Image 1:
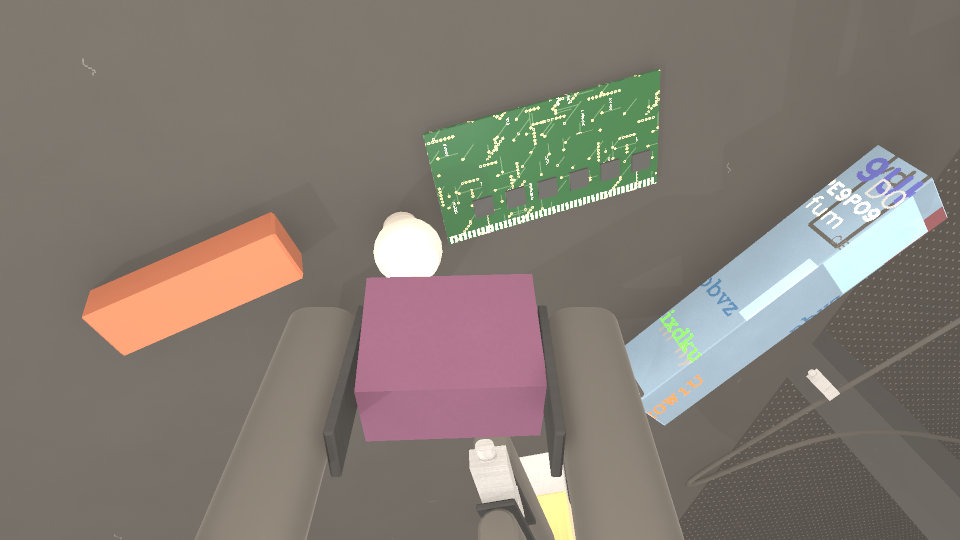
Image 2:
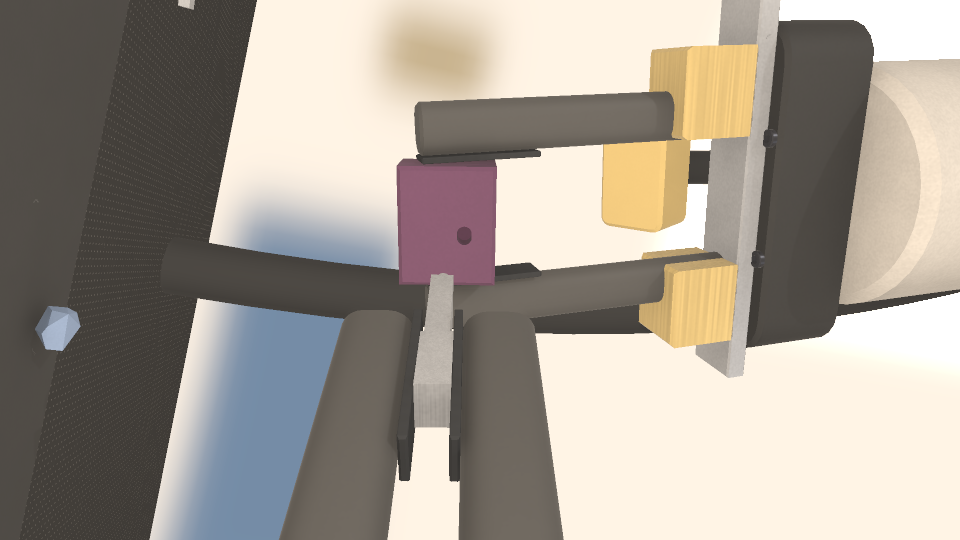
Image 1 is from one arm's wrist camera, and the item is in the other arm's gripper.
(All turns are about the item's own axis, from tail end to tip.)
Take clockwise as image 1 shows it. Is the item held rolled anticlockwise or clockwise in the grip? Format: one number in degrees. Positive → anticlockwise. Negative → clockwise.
0
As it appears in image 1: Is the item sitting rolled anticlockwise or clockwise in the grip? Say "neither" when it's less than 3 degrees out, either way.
neither
